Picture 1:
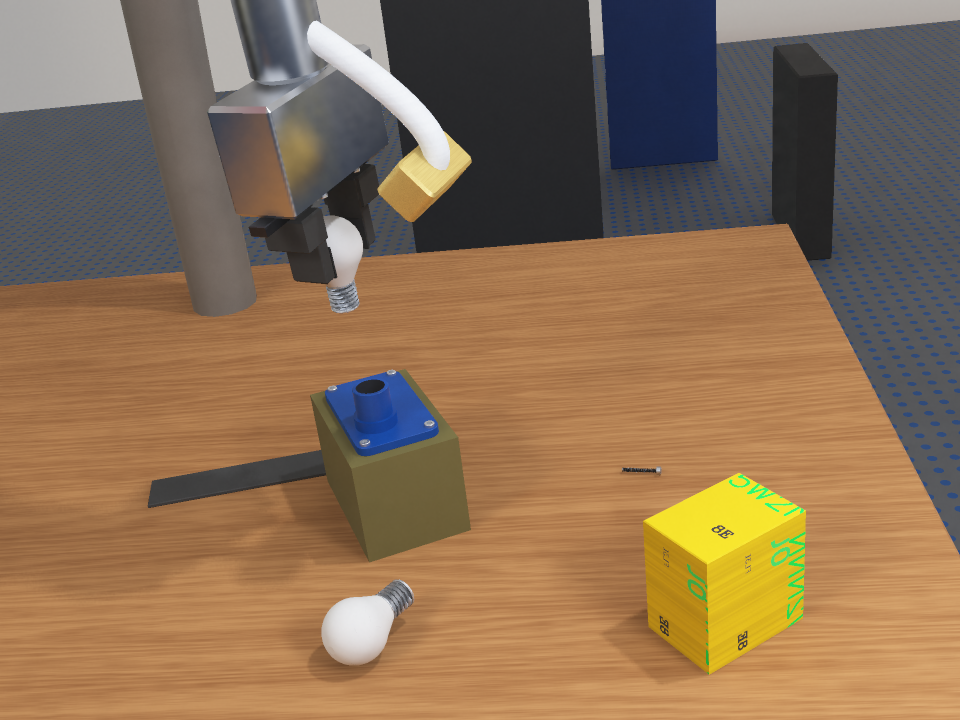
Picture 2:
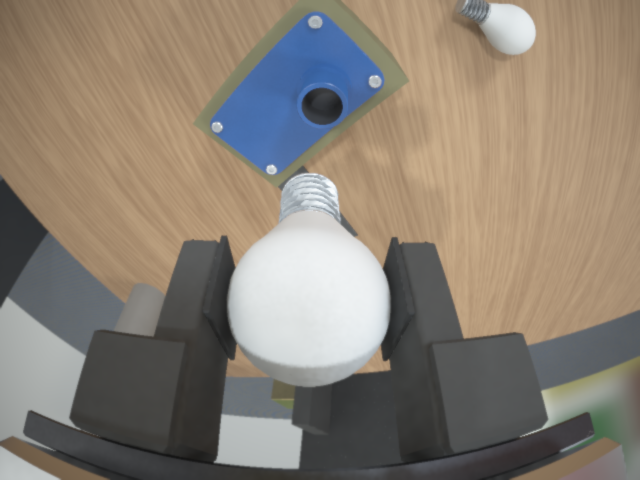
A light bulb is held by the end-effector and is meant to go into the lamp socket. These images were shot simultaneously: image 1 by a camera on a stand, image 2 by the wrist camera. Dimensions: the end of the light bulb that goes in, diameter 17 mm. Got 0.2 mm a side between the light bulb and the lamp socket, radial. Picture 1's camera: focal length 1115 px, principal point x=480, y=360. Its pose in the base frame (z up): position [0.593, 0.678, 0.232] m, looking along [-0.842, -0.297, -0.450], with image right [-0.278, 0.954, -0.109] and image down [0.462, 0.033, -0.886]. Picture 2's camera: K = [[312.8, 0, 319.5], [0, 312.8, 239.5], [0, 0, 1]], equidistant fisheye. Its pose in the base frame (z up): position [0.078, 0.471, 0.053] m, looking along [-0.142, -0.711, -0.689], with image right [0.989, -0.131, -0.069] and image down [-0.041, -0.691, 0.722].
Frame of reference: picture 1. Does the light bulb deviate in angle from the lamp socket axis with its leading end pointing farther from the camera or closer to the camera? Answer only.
farther
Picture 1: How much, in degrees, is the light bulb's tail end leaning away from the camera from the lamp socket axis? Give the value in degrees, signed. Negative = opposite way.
-4
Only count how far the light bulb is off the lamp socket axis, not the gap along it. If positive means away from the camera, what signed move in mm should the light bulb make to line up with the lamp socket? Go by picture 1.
-4 mm
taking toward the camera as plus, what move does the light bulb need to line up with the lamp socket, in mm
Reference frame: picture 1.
+4 mm
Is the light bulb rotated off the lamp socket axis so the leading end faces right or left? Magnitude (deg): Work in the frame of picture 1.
right, 3 degrees
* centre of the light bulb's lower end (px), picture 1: x=345, y=306
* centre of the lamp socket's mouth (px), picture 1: x=370, y=386
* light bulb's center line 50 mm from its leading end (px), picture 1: x=326, y=227
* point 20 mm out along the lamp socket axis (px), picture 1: x=364, y=356
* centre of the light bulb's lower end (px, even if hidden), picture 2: x=309, y=194
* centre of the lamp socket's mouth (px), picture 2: x=322, y=106
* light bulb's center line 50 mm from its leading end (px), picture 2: x=308, y=357
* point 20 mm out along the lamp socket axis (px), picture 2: x=318, y=126
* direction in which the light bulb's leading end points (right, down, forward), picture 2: [-0.02, -0.73, 0.69]
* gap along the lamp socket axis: 51 mm
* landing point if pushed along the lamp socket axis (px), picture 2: x=321, y=122
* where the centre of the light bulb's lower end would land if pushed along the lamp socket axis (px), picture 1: x=359, y=385
